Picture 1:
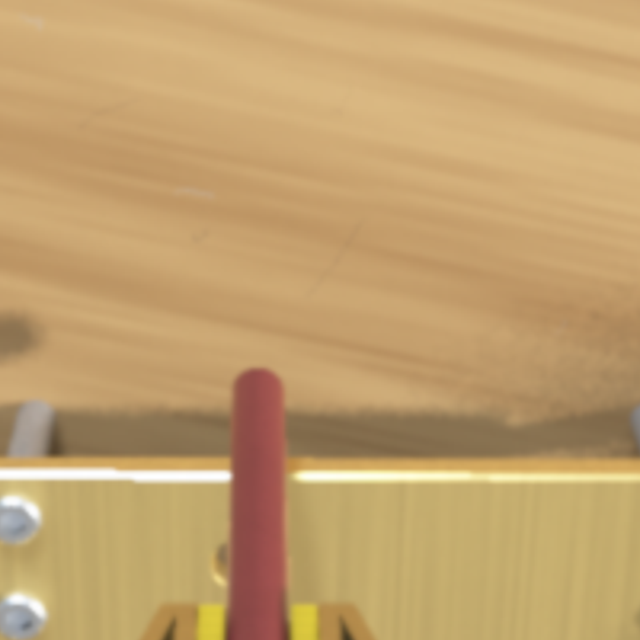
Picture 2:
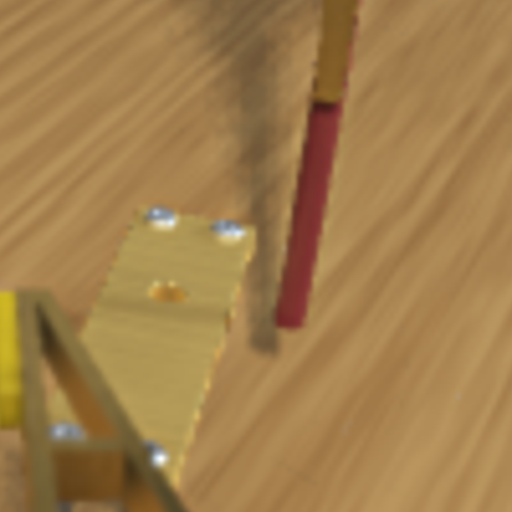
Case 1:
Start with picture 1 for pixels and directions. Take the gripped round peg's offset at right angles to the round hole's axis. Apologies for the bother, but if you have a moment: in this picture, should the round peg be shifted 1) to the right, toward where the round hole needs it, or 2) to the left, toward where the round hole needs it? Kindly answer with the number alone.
2

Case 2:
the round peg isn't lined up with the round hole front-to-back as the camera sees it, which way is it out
forward, toward the camera

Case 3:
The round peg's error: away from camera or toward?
Toward the camera.
